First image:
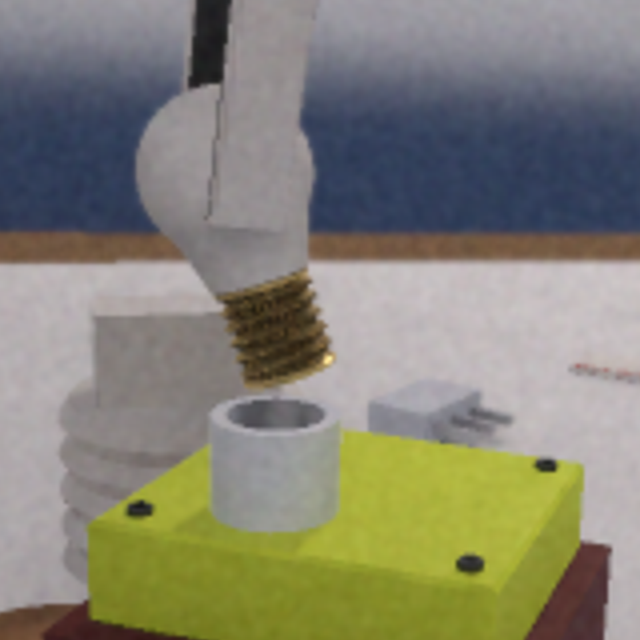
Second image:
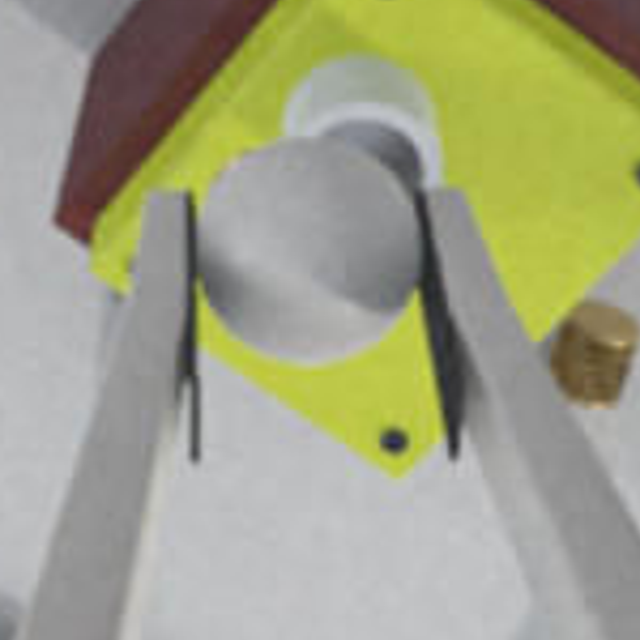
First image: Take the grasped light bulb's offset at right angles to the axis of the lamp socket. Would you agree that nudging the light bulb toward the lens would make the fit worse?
Yes
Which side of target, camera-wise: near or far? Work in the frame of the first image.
Near.
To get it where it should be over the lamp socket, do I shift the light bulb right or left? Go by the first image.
left
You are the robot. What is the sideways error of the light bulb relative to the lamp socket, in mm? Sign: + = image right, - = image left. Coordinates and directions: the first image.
+2.0 mm
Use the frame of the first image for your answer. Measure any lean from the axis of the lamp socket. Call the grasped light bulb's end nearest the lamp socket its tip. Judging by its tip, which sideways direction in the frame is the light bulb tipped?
Right
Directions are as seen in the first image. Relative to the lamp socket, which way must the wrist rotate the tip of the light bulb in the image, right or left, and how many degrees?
Left, 17.9 degrees
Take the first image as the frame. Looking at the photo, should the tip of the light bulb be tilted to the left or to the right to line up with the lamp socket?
To the left.
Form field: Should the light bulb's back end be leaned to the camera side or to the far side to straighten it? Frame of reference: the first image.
The back end should be leaned 6.3° to the camera side.
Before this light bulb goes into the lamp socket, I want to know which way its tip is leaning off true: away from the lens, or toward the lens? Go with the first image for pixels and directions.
Toward the lens
